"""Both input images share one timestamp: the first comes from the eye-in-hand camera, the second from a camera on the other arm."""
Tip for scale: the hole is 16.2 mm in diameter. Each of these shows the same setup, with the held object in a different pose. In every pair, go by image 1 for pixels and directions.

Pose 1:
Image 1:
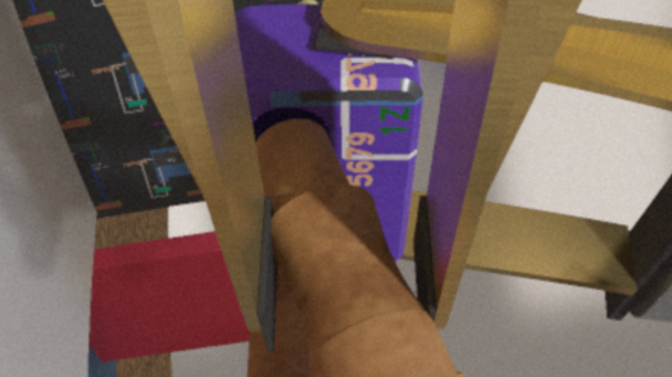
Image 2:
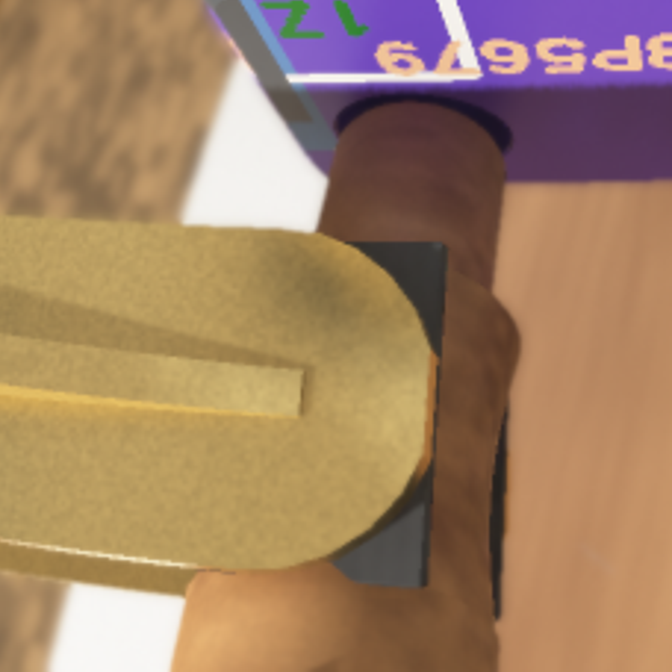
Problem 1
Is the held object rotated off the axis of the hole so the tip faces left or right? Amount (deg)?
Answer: Left, 20 degrees
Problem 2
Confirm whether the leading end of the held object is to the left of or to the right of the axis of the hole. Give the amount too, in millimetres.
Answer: Left, 0.1 mm
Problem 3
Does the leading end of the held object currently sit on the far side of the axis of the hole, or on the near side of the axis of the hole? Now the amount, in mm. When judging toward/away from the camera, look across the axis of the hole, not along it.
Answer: 0.0 mm
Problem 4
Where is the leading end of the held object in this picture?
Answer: (288, 146)
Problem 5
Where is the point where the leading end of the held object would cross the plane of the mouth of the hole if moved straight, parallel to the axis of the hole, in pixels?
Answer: (289, 136)

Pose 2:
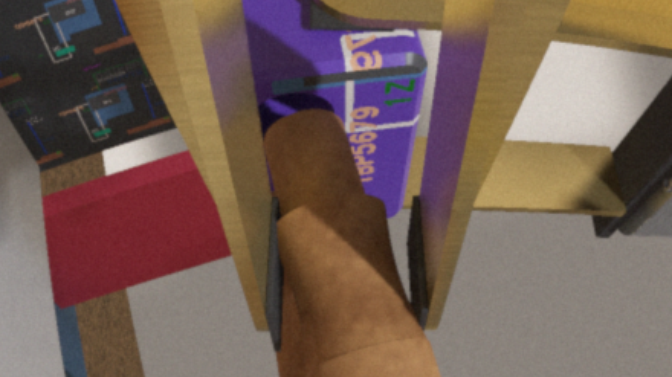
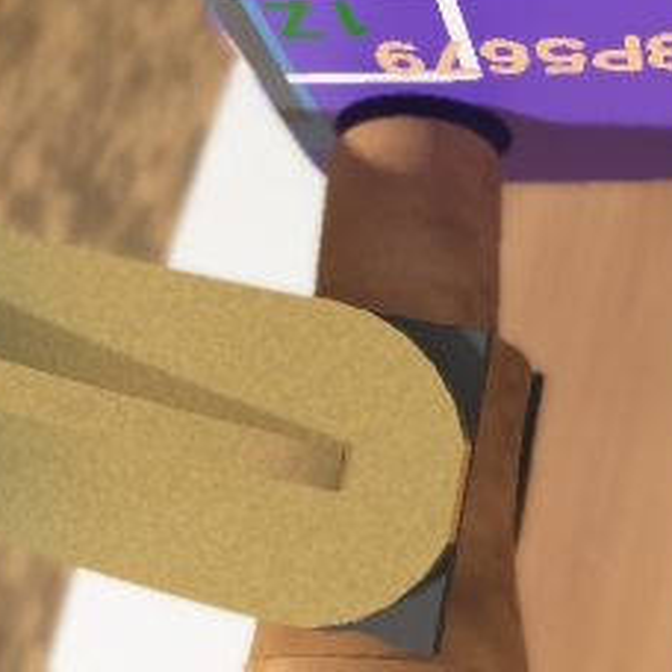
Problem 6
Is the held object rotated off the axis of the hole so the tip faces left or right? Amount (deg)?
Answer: Left, 6 degrees
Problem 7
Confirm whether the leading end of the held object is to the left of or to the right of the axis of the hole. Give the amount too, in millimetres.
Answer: Right, 1.7 mm
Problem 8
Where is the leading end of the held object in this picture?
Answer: (302, 132)
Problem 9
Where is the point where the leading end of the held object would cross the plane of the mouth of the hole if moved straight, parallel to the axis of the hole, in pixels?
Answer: (300, 118)

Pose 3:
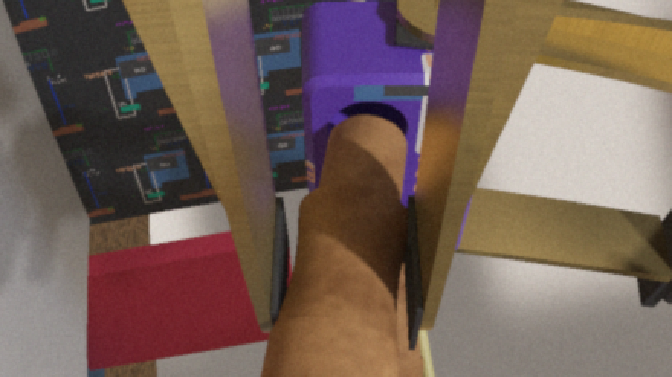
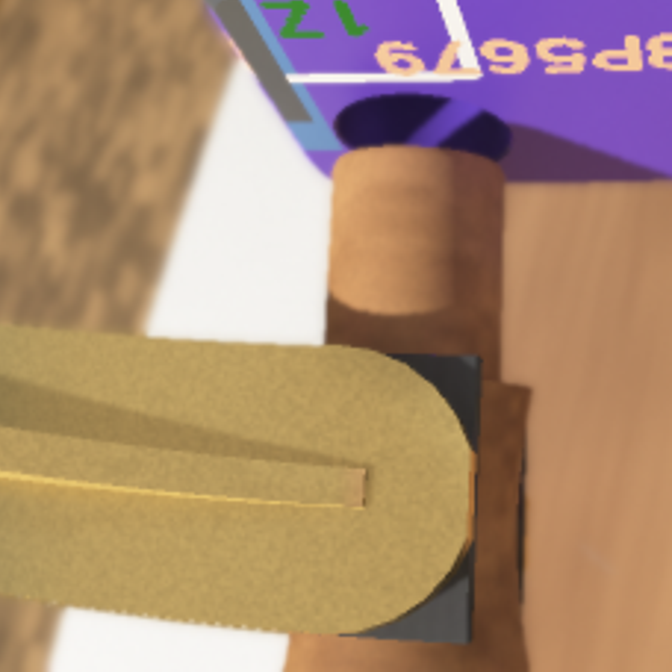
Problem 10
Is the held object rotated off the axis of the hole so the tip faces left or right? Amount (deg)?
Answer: Right, 11 degrees
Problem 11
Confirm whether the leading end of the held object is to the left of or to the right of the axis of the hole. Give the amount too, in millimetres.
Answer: 0.0 mm
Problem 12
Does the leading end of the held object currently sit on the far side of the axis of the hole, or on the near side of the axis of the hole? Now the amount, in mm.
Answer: Near side, 0.1 mm
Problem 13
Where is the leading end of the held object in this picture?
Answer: (368, 141)
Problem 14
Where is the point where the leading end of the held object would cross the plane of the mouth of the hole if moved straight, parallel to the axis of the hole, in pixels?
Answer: (367, 130)

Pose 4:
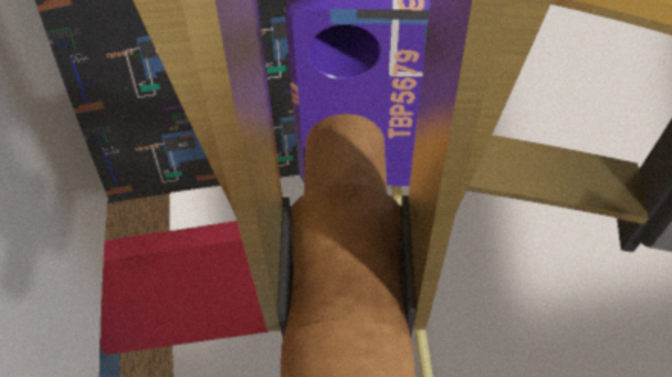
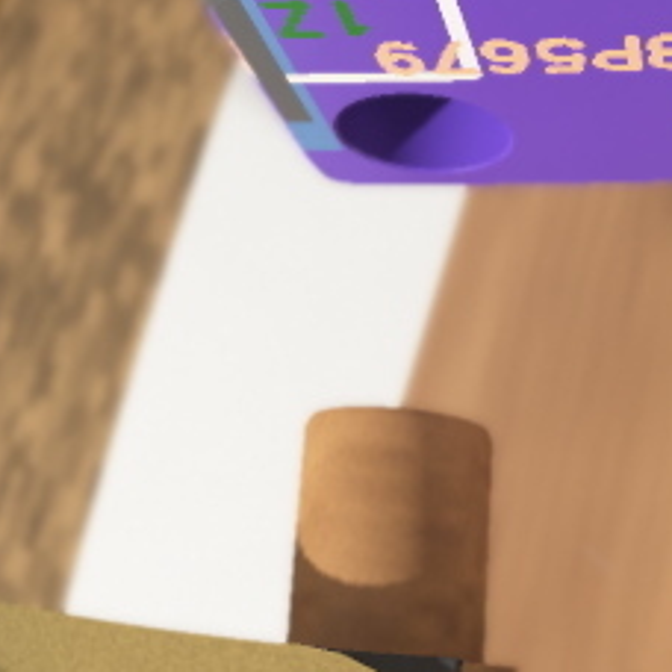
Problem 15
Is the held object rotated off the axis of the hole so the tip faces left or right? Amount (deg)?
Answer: 0 degrees
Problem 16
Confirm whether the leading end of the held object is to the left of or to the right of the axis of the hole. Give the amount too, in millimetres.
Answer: 0.0 mm
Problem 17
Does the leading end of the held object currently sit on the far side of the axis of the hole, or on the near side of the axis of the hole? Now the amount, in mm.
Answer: 0.0 mm
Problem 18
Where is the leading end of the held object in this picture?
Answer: (345, 139)
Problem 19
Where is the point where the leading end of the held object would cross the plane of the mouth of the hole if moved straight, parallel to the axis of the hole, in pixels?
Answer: (344, 52)

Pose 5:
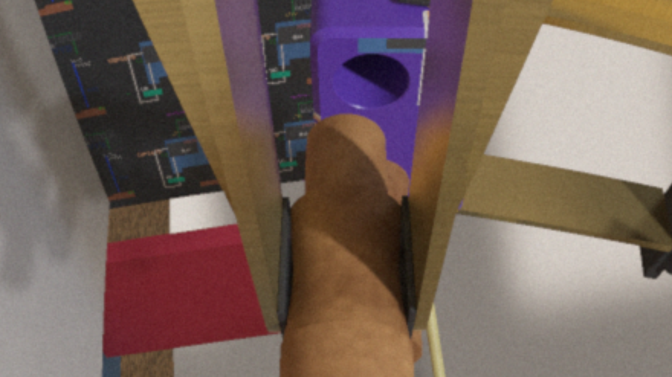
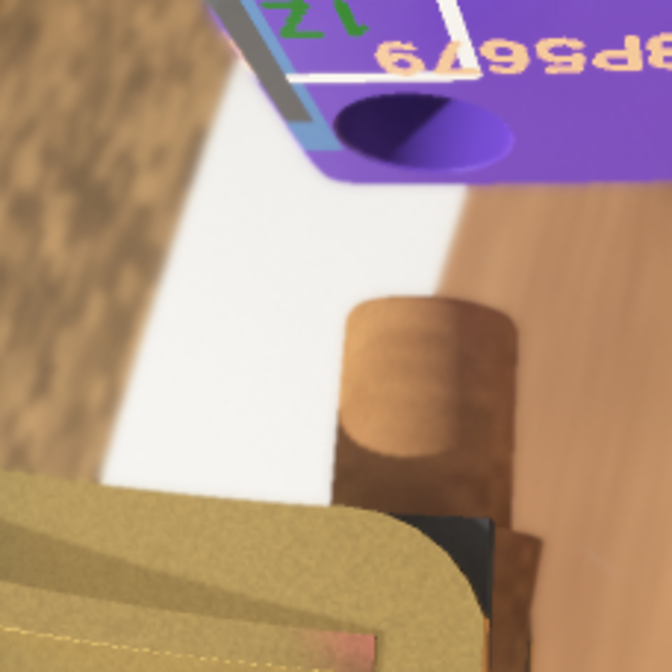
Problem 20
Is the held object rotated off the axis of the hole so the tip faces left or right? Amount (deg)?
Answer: 0 degrees
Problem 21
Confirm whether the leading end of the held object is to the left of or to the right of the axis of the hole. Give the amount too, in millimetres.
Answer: Left, 5.6 mm
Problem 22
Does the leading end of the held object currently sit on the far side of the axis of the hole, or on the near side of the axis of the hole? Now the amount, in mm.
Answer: Far side, 0.7 mm
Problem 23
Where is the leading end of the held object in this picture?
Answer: (346, 139)
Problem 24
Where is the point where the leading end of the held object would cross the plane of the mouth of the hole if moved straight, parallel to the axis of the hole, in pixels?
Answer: (345, 85)
